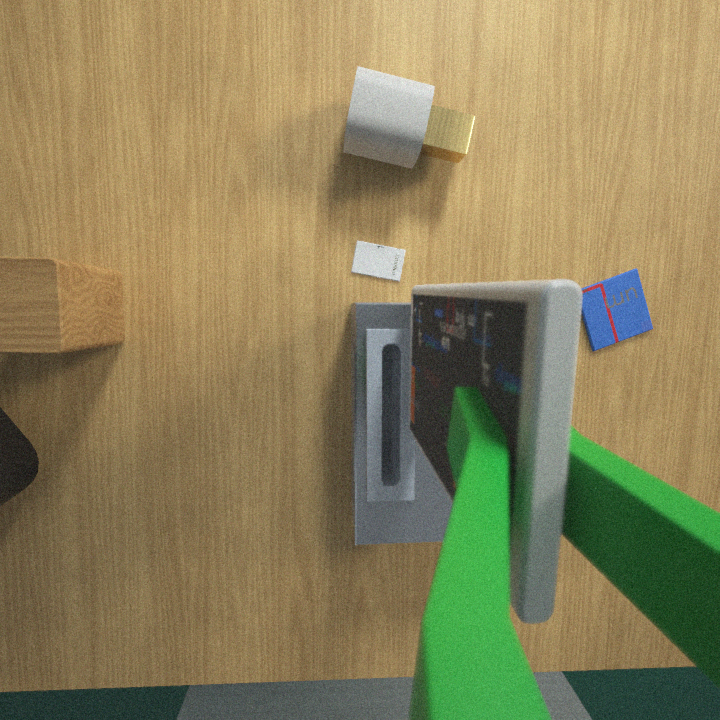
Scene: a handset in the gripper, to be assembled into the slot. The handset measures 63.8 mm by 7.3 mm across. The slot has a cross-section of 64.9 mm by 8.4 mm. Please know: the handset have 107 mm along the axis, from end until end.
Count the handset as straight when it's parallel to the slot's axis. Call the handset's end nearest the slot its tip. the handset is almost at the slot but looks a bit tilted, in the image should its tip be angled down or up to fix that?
its tip should be angled down.
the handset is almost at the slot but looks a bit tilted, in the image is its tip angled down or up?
its tip is angled up.
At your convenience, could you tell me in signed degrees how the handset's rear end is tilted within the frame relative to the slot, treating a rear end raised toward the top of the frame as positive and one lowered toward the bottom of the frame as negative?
-3°
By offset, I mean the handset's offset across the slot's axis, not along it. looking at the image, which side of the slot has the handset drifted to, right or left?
right
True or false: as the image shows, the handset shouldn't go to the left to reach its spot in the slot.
False
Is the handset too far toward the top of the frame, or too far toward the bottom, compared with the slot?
Too far toward the top
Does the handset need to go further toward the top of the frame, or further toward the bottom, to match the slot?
Further toward the bottom
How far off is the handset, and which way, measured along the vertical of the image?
25.9 mm toward the top
